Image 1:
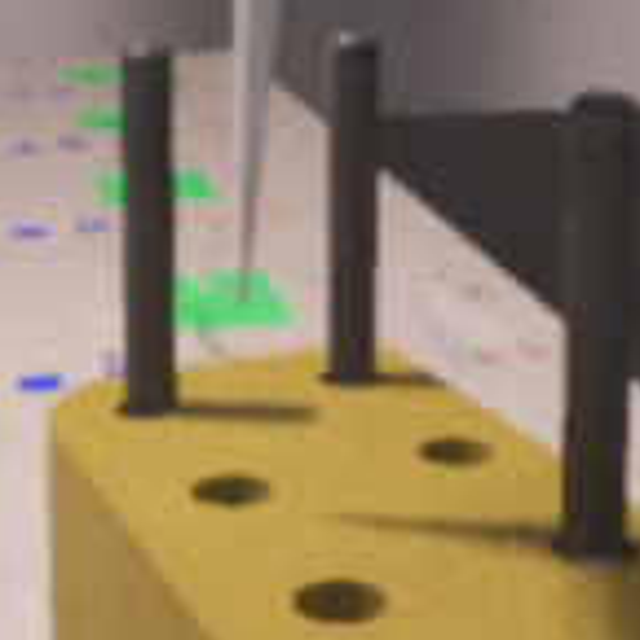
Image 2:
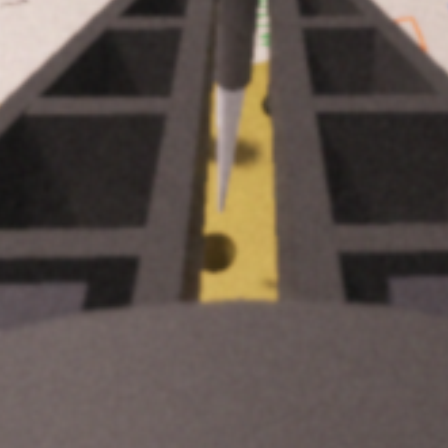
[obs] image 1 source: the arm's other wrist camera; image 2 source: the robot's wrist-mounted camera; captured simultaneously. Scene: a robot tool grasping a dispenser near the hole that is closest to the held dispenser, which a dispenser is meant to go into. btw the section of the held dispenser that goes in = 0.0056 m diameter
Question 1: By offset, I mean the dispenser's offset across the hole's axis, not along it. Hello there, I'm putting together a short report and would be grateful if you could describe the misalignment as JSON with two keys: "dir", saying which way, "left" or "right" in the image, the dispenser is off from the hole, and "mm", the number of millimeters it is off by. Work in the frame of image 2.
{"dir": "right", "mm": 1.4}
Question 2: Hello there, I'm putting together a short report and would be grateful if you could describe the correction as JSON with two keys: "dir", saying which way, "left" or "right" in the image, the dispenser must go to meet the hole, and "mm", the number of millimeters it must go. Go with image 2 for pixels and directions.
{"dir": "left", "mm": 1.4}
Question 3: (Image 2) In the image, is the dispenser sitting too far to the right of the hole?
Yes
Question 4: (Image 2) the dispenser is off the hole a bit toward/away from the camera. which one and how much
toward, 5.0 mm
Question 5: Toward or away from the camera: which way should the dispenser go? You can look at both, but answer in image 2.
Away from the camera
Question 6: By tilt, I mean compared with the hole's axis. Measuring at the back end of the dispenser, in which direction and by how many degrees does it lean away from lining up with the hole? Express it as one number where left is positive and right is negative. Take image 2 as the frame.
-3°
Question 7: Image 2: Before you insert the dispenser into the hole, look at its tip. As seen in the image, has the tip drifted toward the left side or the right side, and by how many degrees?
The left side, 3 degrees
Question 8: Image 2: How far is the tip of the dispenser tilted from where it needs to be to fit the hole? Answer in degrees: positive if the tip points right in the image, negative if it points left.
-3°
